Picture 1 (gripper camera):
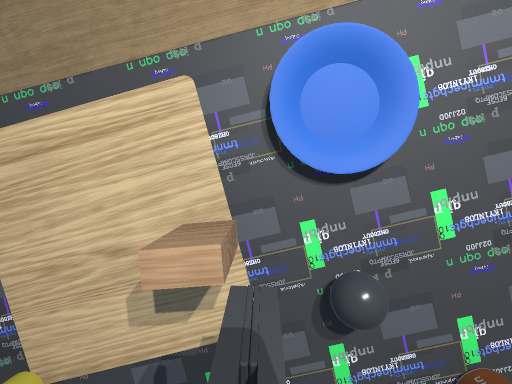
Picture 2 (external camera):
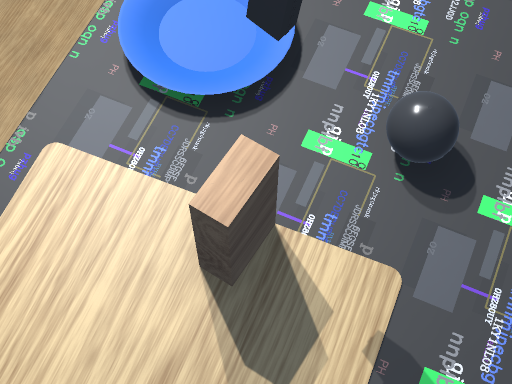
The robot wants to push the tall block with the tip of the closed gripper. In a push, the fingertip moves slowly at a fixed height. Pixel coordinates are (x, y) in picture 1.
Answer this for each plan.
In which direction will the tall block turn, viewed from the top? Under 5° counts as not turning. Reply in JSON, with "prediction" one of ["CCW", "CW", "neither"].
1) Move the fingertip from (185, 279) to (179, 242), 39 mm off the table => {"prediction": "CW"}
